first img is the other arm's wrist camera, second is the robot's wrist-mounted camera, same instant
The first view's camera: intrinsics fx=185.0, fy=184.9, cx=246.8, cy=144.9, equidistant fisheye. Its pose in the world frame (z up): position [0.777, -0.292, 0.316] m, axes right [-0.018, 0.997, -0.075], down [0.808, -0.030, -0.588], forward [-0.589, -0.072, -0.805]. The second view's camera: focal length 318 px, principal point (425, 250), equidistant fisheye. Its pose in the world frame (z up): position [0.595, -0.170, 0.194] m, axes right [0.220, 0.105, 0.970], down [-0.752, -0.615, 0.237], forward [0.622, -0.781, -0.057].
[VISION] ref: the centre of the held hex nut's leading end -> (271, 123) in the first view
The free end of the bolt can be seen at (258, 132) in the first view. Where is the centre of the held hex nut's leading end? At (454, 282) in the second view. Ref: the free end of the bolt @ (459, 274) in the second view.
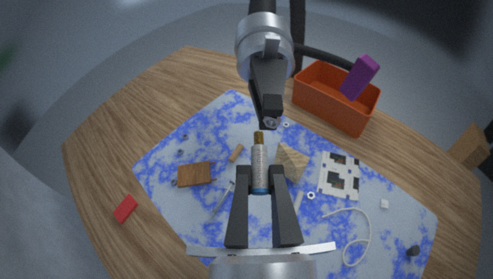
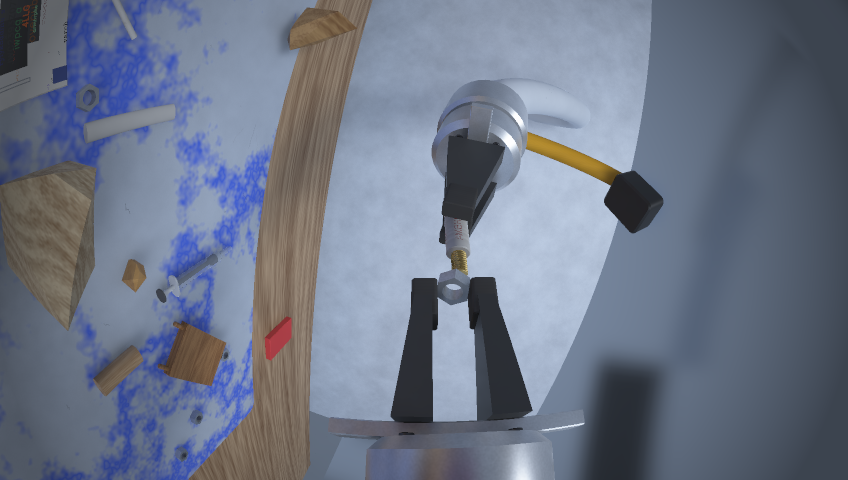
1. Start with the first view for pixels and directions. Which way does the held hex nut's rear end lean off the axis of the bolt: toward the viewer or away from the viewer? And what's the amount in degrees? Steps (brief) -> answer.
Leading end at (271, 123)
10 mm back along its center line: (274, 115)
If it were straight, that would be at (270, 113)
The difference has a component of 1.3 px away from the viewer
At about 0.62 px/mm, that's 1.3 / 0.62 = 2.1 mm
Its rear end leans asin(2.1 / 10) = 12° that way, so its leading end points toward the viewer
Answer: 12 deg away
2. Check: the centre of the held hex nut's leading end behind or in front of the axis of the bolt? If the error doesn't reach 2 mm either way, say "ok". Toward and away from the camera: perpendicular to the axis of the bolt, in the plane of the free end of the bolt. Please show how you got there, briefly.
The first view: leading end at (271, 123), bolt at (258, 132)
The second view: leading end at (454, 282), bolt at (459, 274)
Let g be the gap along the axis, d the offset away from the first view's camera, and s the offset to the right in the first view
s ≈ 10.7 mm
In the first view it looks 7.7 mm out along the axis: 0.89 g - 0.46 d + 0.02 s = 7.7
In the second view it looks -2.6 mm across the axis (right is positive): -0.97 d + 0.26 s = -2.6
Solving: g = 11.3 mm, d = 5.5 mm
Answer: behind
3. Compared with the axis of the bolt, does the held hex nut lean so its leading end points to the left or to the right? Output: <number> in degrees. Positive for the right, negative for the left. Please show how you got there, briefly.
Leading end at (271, 123)
10 mm back along its center line: (274, 115)
If it were straight, that would be at (270, 113)
The difference has a component of 3.5 px to the right
At about 1.14 px/mm, that's 3.5 / 1.14 = 3.1 mm
Its rear end leans asin(3.1 / 10) = 18° that way, so its leading end points to the left
Answer: -18
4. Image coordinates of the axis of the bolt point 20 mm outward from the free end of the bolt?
(257, 111)
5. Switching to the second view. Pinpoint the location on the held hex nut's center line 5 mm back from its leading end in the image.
(453, 289)
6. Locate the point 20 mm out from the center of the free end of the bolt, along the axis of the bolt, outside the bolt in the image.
(462, 312)
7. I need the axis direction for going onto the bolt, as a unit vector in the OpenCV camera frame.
[0.00, -0.79, 0.62]
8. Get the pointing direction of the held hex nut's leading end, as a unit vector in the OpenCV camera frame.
[0.17, -0.52, 0.83]
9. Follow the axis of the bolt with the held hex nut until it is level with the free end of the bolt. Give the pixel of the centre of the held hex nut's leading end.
(453, 260)
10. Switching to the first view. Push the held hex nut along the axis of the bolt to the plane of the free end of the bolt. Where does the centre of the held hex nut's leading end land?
(271, 135)
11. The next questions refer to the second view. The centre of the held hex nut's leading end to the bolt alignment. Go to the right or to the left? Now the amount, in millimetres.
2.8 mm right
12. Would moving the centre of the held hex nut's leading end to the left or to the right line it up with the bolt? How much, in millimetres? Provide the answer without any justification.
2.8 mm right
